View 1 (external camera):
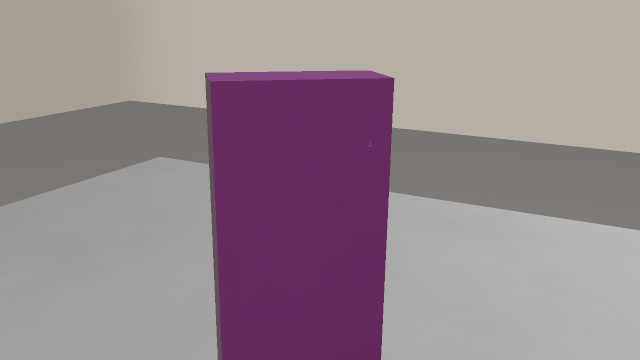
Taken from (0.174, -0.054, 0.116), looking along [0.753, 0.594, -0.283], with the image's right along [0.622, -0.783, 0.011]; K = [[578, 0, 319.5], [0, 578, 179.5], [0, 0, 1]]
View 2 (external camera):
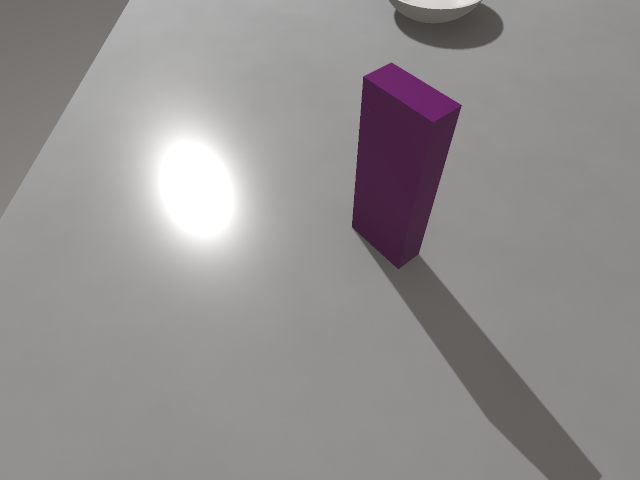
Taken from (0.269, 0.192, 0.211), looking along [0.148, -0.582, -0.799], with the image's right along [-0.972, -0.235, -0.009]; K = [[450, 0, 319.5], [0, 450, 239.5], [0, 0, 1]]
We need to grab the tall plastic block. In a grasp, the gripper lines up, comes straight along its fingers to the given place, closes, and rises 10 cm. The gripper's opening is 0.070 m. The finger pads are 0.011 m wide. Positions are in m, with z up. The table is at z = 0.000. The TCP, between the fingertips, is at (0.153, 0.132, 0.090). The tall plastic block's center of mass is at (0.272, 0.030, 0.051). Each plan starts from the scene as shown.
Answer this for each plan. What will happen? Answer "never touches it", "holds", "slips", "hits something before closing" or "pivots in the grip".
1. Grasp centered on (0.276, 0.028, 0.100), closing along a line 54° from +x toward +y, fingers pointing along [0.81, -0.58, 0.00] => holds
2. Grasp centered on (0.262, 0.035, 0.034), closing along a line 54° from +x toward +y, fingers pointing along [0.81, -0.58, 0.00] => holds
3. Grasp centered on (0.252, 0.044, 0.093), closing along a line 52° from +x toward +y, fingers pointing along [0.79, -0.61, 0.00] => never touches it
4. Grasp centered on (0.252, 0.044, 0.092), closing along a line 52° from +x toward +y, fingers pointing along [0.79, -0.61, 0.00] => never touches it
